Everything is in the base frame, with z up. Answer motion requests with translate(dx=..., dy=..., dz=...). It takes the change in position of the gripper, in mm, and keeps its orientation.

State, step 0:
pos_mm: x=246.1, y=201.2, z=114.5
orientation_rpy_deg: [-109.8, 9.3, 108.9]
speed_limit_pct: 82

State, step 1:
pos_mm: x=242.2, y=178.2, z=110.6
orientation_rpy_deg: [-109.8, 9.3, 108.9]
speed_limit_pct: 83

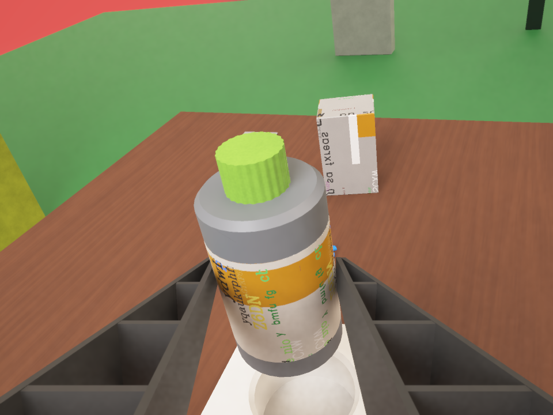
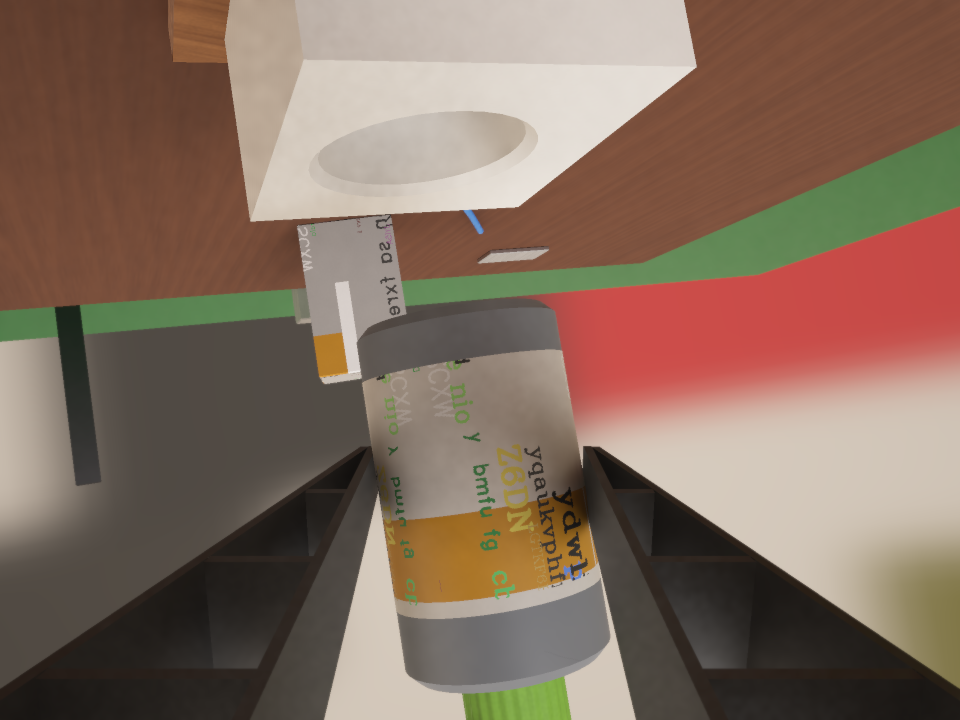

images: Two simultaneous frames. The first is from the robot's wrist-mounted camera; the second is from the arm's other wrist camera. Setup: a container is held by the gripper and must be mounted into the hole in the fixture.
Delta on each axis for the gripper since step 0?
x=-3.9, y=-23.0, z=-3.9
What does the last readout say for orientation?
[-109.8, 9.3, 108.9]
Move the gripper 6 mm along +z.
translate(dx=0.0, dy=0.0, dz=6.0)
